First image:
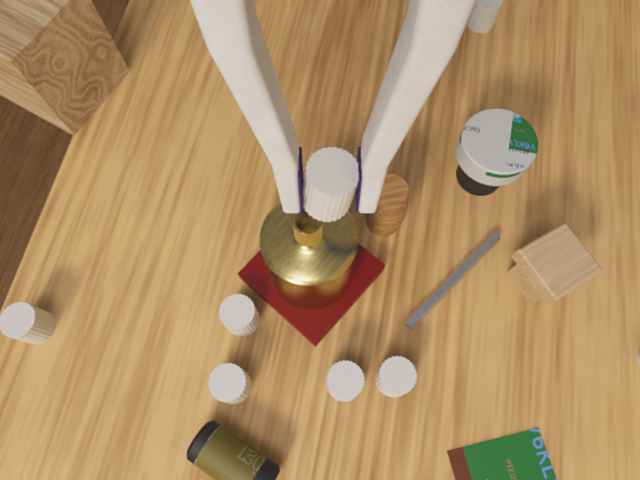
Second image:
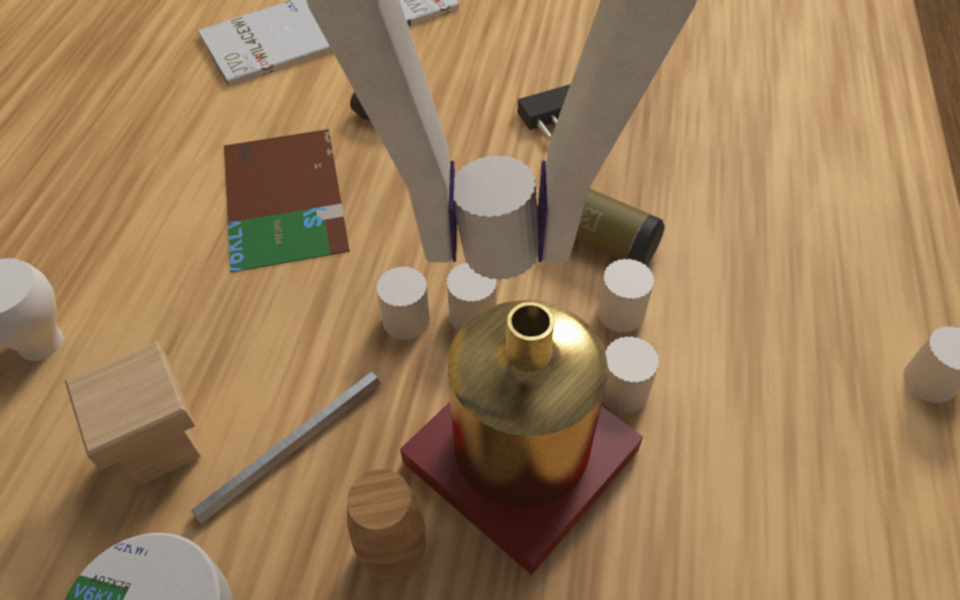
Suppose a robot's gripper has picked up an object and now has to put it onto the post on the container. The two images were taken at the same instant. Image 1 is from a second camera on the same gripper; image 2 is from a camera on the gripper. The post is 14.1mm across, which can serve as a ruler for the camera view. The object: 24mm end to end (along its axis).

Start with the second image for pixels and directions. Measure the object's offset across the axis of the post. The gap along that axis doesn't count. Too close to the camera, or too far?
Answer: Too far.
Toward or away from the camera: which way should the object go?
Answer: Toward the camera
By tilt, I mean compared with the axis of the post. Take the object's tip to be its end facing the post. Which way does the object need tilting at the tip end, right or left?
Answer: Left
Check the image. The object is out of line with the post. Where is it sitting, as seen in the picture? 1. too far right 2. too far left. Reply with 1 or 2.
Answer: 2
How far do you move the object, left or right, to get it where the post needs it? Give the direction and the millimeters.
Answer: 9 mm right
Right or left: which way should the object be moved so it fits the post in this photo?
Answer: right
